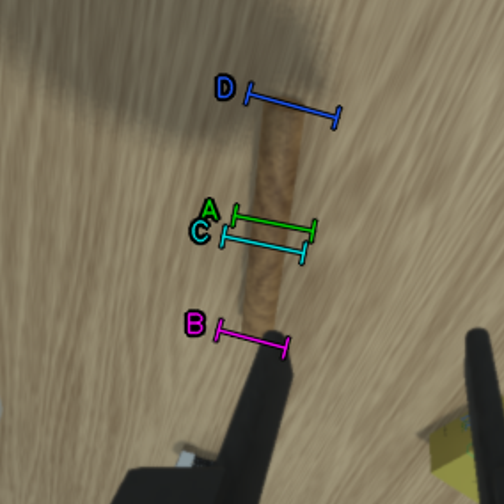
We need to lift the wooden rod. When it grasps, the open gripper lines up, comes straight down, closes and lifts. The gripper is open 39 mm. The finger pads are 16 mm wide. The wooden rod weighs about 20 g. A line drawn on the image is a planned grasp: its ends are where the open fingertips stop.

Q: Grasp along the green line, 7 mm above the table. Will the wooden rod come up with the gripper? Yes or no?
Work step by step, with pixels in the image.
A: Open fingertips: (234, 215) and (313, 231)
Way in: clear.
The fingers overlap it by 11 mm from their tips.
Width at the pads: 17 mm
Once gripped, the pads press on it head-on.
Weight: about 20 g
Center of mass: (269, 232), 4 mm horizontally from the middle of where it's gripped
The pads can hold that.
Answer: Yes
